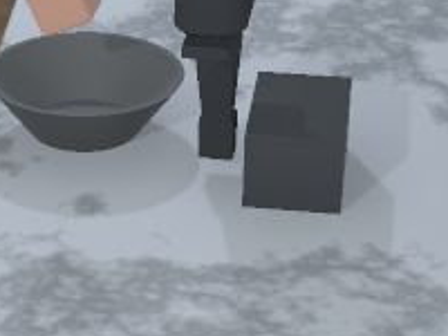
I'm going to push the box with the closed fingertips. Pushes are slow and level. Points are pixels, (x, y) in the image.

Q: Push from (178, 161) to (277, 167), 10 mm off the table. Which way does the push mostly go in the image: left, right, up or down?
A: right

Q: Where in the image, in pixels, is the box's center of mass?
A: (298, 140)

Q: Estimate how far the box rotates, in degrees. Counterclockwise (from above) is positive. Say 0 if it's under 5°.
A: 11
